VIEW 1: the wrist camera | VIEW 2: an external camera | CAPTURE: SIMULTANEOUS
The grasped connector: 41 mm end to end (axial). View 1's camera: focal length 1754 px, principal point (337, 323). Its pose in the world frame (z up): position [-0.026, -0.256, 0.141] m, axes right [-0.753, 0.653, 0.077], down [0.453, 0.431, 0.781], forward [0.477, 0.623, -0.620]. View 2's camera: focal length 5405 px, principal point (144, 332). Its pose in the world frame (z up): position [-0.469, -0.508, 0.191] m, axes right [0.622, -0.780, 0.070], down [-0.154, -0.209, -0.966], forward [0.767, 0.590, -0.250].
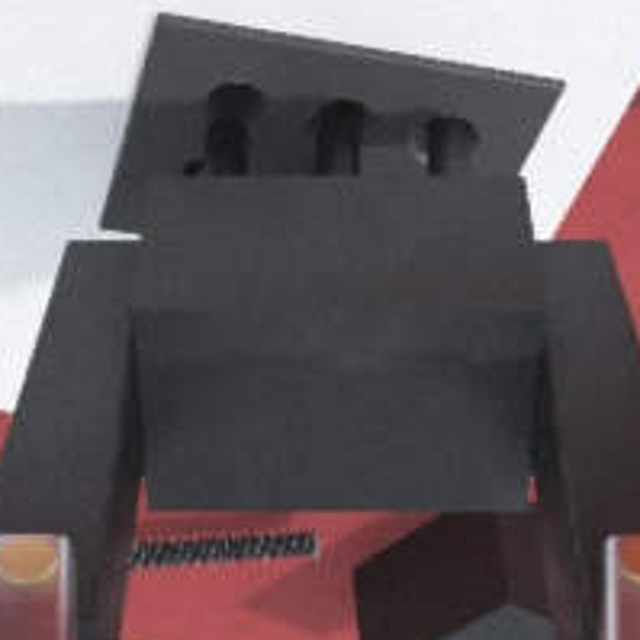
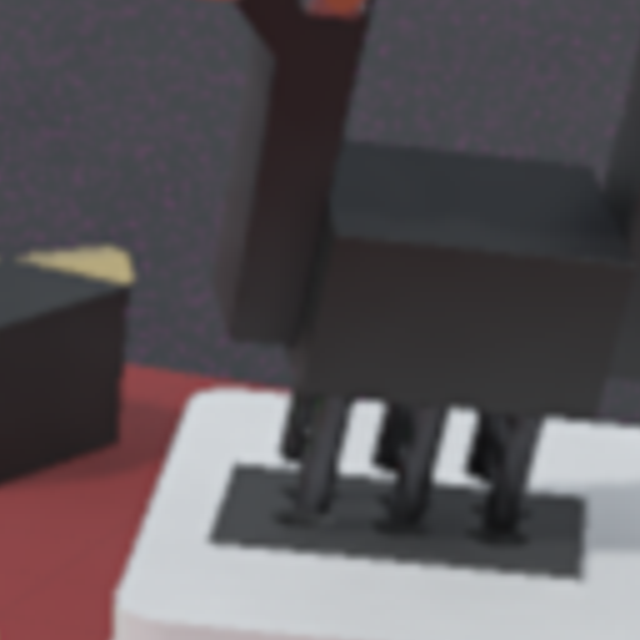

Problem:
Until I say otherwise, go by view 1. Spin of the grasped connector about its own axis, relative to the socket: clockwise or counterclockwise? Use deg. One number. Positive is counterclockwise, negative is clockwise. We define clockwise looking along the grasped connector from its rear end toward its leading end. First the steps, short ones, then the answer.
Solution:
Across its leading end, its midline runs from (215, 181) to (460, 181)
Matched to the socket, that would run from (218, 152) to (454, 209)
So it's rolled about 16° counterclockwise
So: +16
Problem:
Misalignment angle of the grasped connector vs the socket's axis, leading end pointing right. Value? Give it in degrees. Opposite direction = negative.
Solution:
+3
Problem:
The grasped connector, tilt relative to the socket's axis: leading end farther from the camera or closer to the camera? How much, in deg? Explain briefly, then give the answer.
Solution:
Leading end at (337, 181)
30 mm back along its center line: (337, 344)
If it were straight, that would be at (360, 397)
The difference has a component of 46.6 px closer to the camera
At about 6.0 px/mm, that's 46.6 / 6.0 = 7.8 mm
Its rear end leans asin(7.8 / 30) = 15° that way, so its leading end points farther from the camera
So: farther, 15°
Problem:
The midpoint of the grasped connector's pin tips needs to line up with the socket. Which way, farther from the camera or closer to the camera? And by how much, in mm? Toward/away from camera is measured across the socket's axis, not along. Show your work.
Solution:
View 1: leading end at (337, 181), socket at (325, 162)
View 2: leading end at (396, 489), socket at (402, 514)
Let g be the gap along the axis, d the offset away from view 1's camera, and s the offset to the right in view 1
s ≈ 1.1 mm
In view 1 it looks 2.2 mm out along the axis: 0.72 g + 0.69 d = 2.2
In view 2 it looks 3.0 mm out along the axis: 0.96 g + 0.26 d - 0.09 s = 3.0
Solving: g = 3.3 mm, d = -0.3 mm
So: farther, 0.3 mm
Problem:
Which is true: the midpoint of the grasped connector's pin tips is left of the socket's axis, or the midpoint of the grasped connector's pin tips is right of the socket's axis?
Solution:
right
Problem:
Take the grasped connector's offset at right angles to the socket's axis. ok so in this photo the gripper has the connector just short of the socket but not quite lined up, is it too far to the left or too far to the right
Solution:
too far to the right
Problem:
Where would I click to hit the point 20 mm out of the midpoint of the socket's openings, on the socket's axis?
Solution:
(339, 298)
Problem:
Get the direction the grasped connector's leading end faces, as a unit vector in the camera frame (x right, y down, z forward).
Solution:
[0.00, -0.60, 0.80]
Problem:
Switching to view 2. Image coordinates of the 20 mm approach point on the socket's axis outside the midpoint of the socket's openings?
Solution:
(415, 357)
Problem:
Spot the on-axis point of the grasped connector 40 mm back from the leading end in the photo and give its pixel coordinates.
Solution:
(466, 204)
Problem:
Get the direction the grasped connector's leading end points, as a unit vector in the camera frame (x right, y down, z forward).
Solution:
[-0.19, 0.86, 0.47]
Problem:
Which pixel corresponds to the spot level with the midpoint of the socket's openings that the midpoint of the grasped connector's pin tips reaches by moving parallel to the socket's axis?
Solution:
(394, 514)
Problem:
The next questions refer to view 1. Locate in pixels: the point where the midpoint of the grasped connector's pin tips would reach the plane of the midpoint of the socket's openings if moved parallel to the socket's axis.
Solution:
(335, 160)
